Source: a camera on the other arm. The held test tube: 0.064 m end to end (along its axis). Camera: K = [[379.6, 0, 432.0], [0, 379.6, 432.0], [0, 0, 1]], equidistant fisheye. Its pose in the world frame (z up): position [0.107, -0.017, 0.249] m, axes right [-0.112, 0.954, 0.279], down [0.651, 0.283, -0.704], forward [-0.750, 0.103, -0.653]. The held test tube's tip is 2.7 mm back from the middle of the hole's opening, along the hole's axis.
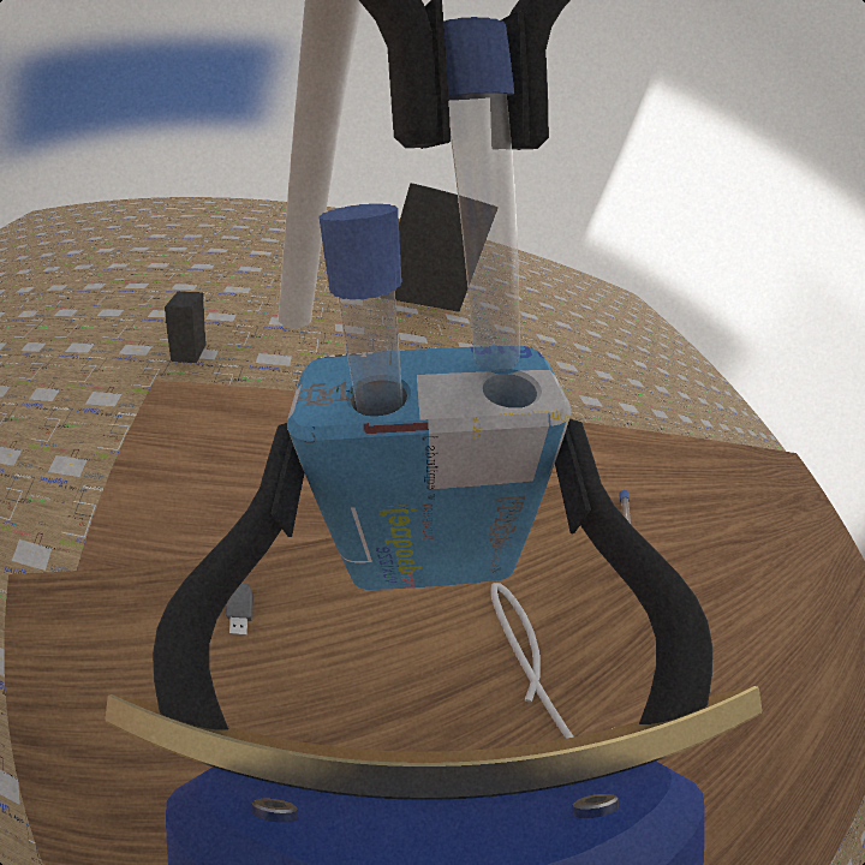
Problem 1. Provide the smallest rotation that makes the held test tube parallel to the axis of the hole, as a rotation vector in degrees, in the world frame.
[-7, -1, 0]

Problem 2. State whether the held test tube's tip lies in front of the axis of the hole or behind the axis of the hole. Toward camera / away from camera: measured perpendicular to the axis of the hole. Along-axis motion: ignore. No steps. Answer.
behind

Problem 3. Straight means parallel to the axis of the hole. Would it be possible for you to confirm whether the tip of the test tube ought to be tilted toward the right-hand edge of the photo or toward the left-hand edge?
It ought to be tilted toward the left-hand edge.

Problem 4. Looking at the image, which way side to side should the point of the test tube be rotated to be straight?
Left

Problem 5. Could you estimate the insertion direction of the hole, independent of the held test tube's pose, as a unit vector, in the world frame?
[-0.07, 0.28, -0.96]

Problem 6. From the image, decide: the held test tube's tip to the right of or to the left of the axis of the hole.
left

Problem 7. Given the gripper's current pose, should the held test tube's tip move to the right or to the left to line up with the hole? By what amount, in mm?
right, 4 mm

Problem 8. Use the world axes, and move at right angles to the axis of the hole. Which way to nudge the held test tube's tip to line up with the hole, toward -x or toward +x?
+x

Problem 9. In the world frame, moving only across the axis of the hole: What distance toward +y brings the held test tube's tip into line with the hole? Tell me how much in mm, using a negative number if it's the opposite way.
3
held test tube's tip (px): (496, 360)
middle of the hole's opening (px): (510, 387)
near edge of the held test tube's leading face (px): (494, 372)
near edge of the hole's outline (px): (508, 404)
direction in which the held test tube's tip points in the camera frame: [0.13, 0.70, 0.70]
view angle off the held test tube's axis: 55 degrees
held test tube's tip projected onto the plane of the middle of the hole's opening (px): (495, 370)
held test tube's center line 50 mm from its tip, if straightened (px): (516, 104)
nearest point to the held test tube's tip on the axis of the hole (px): (512, 376)
